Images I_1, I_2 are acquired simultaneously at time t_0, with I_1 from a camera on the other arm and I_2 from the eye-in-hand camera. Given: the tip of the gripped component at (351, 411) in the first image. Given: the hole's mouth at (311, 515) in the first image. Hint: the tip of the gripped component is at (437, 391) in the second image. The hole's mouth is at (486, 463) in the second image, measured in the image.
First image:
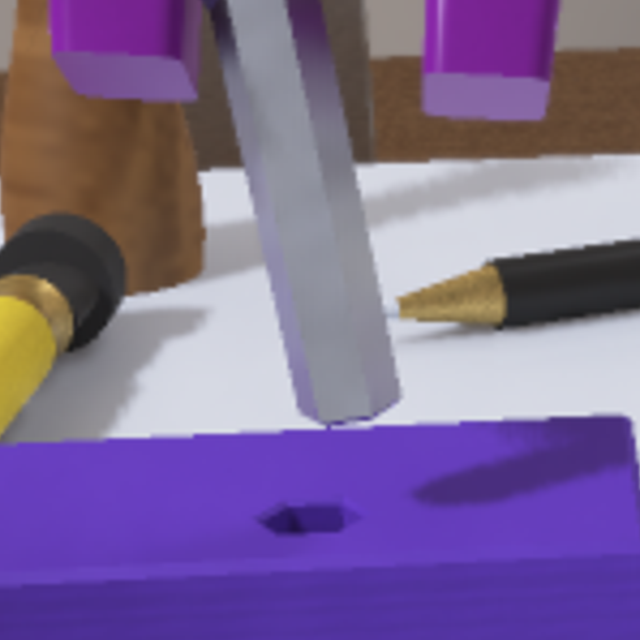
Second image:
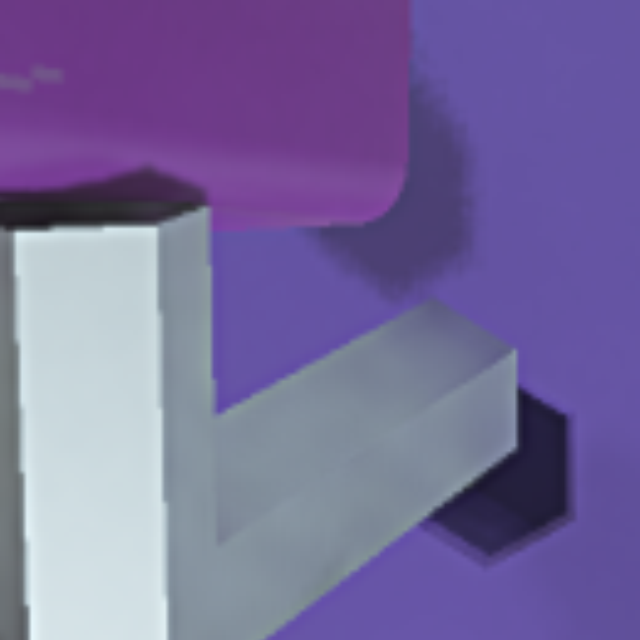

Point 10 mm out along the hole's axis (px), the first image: (302, 400)
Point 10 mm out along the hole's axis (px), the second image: (418, 484)
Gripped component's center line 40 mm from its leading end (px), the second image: (57, 637)
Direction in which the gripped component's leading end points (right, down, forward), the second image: [0.40, -0.22, 0.89]
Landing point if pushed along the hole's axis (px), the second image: (497, 378)
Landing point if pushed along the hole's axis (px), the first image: (360, 515)

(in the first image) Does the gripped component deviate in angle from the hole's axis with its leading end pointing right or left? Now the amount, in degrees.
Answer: Right, 7 degrees

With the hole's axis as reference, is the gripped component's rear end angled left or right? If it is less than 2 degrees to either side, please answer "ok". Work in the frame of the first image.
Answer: Left

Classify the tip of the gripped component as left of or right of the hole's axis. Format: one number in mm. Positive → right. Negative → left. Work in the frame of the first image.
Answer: 3.9

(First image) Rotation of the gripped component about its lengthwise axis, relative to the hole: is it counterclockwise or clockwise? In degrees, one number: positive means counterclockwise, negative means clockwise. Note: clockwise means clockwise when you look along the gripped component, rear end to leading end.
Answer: -3

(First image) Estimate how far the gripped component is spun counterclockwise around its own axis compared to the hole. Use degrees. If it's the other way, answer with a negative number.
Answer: -3

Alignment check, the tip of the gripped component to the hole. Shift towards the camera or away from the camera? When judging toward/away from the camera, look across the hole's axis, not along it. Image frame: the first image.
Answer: Away

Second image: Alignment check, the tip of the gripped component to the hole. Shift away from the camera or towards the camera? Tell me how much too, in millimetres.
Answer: Away, 1.6 mm

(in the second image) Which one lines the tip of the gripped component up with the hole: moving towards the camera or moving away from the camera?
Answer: Away
